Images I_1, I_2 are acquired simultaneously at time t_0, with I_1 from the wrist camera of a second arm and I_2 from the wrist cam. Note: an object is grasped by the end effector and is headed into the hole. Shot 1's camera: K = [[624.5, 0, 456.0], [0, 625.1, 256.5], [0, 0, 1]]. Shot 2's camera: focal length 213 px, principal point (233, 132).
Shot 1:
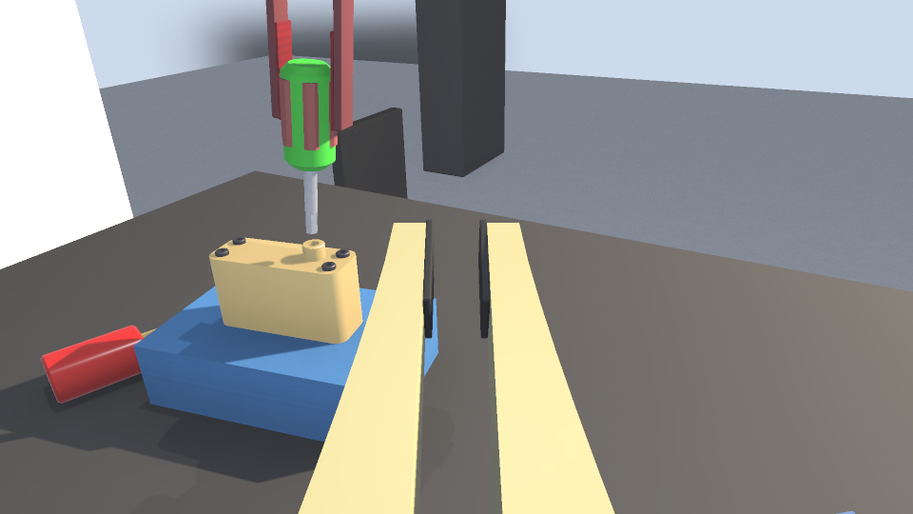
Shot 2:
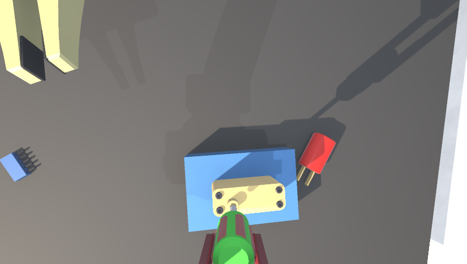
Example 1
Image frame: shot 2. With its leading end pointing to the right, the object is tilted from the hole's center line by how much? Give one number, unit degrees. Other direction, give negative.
6
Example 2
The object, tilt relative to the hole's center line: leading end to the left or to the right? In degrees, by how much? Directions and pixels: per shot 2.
6 deg right
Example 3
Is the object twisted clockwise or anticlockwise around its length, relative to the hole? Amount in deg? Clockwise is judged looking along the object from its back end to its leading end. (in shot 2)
Hard to tell from this view: probably between 18 deg clockwise and 19 deg anticlockwise. I'd look again from closer, or from another side.
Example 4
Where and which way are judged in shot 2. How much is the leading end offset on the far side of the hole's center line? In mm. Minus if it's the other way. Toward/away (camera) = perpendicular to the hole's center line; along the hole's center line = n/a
-1
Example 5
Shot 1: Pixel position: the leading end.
(311, 232)
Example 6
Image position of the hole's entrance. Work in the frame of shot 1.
(313, 243)
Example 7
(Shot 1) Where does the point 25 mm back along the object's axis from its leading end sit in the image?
(310, 176)
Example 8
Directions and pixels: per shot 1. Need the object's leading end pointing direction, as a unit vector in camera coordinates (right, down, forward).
[-0.09, 0.88, 0.47]
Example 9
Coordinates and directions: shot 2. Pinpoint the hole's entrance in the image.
(233, 206)
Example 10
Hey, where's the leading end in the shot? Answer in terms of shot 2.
(233, 208)
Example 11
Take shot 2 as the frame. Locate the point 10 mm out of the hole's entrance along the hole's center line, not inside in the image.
(234, 210)
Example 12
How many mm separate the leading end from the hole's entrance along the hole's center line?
6 mm
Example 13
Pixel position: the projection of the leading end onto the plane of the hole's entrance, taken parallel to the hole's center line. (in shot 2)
(232, 205)
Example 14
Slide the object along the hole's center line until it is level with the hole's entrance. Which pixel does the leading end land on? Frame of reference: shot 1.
(313, 244)
